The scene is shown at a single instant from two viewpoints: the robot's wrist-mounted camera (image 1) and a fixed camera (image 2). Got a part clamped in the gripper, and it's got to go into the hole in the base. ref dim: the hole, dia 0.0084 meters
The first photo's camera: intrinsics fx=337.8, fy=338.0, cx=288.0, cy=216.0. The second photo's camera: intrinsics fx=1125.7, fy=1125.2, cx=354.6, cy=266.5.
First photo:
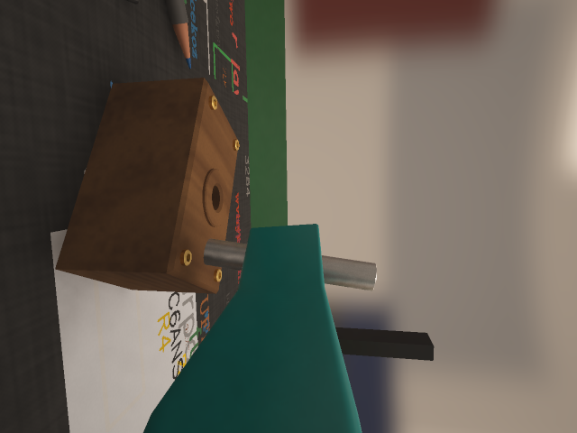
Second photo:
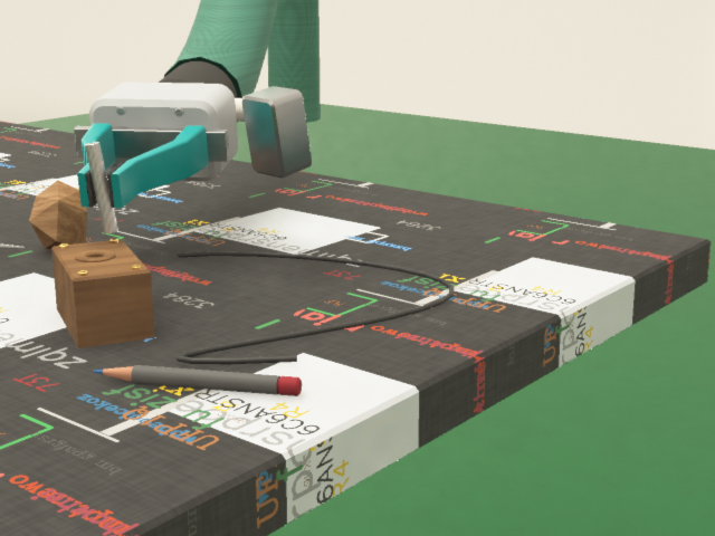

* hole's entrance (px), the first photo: (217, 197)
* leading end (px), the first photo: (208, 251)
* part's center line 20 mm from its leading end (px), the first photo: (279, 262)
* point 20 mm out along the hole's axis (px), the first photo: (276, 197)
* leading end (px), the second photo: (111, 231)
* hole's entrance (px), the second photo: (95, 254)
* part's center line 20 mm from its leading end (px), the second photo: (102, 193)
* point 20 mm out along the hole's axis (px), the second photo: (92, 214)
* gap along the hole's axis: 5.0 mm
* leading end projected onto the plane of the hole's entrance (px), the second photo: (111, 241)
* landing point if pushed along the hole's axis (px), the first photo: (191, 251)
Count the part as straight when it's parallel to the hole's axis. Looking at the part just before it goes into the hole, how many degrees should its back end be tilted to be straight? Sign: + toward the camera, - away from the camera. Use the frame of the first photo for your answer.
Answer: +5°
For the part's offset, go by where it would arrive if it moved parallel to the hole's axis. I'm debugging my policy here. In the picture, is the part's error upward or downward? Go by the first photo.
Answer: Downward
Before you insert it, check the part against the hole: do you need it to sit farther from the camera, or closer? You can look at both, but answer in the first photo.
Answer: Farther
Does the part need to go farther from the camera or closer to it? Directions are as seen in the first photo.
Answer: Farther from the camera, by 19.1 mm.
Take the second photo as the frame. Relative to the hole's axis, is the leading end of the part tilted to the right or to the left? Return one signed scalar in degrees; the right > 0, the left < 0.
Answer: 8
